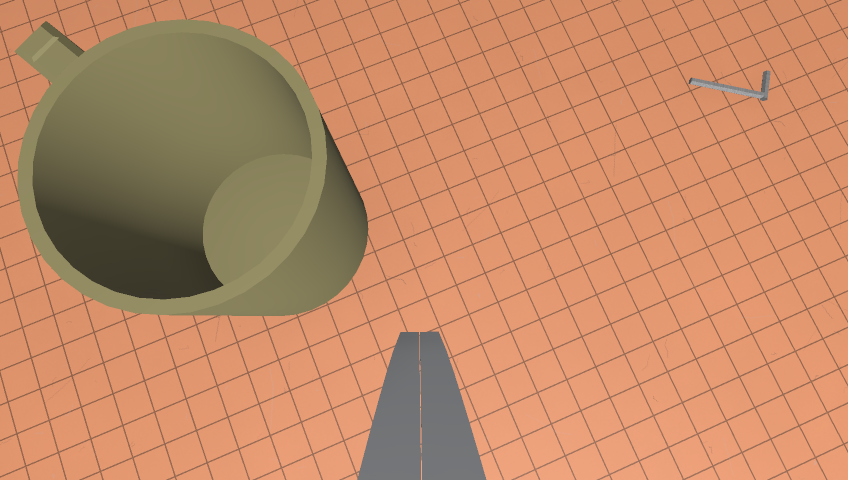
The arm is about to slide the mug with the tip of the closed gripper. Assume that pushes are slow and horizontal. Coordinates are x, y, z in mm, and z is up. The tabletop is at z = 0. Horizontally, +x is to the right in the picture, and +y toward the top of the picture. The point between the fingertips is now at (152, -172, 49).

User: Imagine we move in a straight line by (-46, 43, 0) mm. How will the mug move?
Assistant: It slides, and turns counterclockwise by about 10° (seen from above).

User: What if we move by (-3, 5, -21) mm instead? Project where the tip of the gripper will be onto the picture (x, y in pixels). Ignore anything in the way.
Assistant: (411, 322)

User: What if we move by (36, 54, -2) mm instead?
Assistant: (524, 176)

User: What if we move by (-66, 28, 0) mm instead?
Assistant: (217, 252)

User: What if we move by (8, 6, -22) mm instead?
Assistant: (442, 321)

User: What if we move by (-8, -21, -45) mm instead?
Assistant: (400, 387)

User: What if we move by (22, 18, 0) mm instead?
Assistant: (487, 283)

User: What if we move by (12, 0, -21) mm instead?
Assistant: (452, 337)
